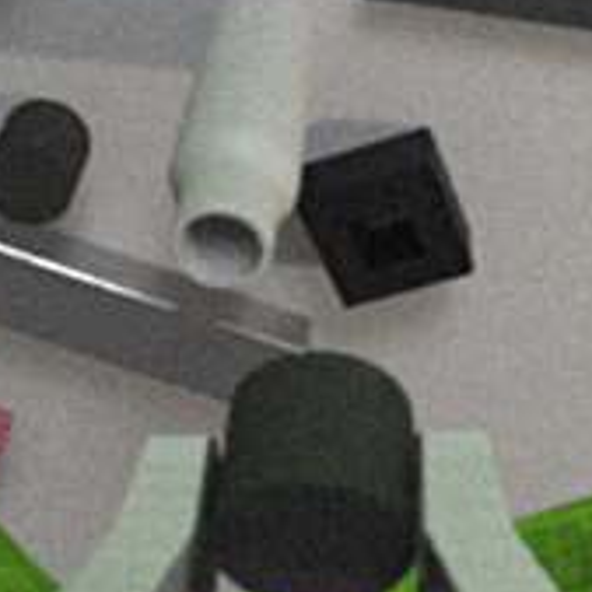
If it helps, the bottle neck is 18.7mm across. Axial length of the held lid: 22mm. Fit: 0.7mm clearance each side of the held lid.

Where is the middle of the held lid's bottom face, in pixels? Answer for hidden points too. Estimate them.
[321, 418]
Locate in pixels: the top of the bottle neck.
[219, 248]
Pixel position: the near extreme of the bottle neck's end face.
[224, 206]
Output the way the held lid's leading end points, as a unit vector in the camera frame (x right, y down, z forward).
[0.05, -0.53, 0.84]
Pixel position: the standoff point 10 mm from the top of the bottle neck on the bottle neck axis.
[213, 283]
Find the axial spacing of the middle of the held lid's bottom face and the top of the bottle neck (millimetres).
56.8
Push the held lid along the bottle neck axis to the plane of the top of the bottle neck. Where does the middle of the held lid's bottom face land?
[336, 181]
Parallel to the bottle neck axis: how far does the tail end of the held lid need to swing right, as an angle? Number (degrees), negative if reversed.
0
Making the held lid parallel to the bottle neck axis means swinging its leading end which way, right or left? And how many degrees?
0°
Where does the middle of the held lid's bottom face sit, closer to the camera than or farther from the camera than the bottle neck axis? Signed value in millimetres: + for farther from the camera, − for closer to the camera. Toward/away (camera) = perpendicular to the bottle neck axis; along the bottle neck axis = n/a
-17.5
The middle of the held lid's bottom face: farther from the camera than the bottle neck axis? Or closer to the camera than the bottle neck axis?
closer
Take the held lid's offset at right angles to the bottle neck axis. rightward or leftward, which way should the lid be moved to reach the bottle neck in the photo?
leftward
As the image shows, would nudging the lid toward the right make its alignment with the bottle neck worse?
Yes
